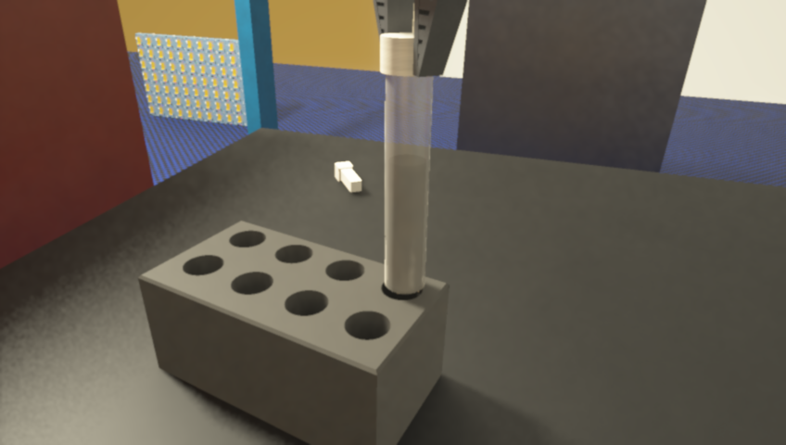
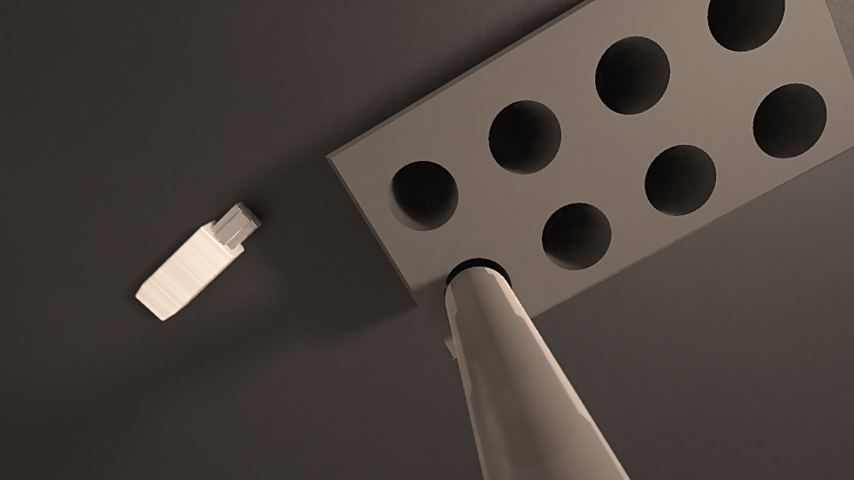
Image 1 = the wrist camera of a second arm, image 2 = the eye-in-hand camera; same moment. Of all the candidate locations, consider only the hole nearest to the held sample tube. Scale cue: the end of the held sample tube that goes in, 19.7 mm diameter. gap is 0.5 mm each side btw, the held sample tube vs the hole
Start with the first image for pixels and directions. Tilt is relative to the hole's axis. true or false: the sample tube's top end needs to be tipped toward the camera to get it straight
true
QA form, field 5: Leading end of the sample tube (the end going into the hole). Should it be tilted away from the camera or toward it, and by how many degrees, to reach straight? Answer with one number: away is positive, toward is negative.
2°
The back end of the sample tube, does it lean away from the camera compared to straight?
Yes
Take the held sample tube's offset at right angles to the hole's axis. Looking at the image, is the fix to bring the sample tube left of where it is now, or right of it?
The fix is to bring it left.
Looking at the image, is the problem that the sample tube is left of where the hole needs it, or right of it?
It's right of it.
